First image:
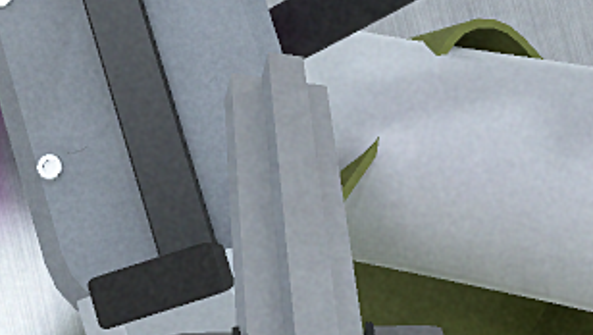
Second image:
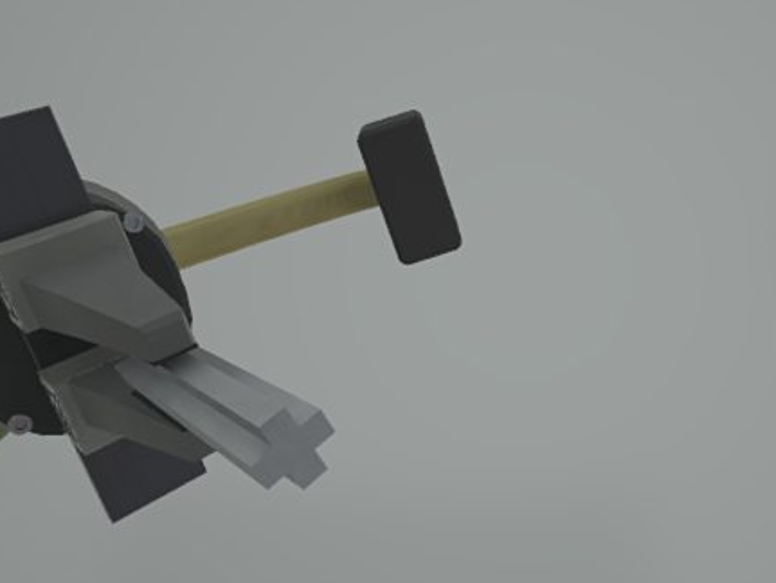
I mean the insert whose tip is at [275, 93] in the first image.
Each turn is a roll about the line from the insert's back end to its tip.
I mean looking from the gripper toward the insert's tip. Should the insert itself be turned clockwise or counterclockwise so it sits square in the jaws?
Counterclockwise
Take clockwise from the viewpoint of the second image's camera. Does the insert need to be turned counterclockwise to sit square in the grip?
No
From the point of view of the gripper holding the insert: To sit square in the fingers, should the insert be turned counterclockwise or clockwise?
Counterclockwise
